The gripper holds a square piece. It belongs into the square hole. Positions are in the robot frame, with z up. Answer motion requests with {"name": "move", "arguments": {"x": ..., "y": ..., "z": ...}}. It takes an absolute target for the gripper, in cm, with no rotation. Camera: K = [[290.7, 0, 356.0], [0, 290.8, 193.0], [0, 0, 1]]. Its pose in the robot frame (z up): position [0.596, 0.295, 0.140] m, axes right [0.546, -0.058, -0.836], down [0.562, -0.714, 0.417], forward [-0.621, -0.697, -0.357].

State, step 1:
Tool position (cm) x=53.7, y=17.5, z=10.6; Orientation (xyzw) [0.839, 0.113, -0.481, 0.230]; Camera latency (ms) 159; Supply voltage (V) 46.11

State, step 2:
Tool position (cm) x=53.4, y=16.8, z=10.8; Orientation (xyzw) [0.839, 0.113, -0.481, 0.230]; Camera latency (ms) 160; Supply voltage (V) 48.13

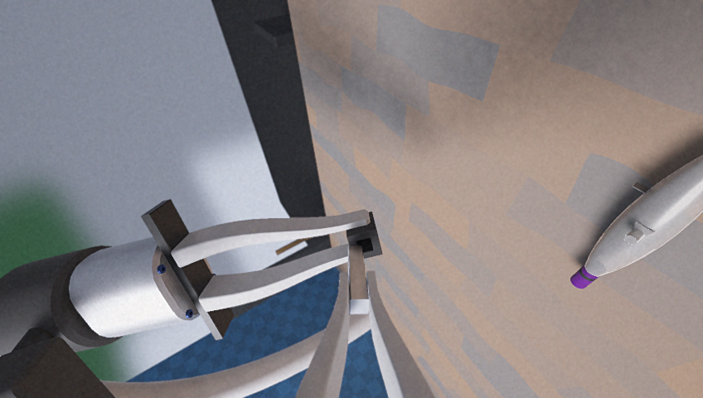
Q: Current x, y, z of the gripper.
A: x=53.4, y=16.8, z=10.8

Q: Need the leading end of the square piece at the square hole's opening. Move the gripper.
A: {"name": "move", "arguments": {"x": 53.4, "y": 16.8, "z": 10.1}}
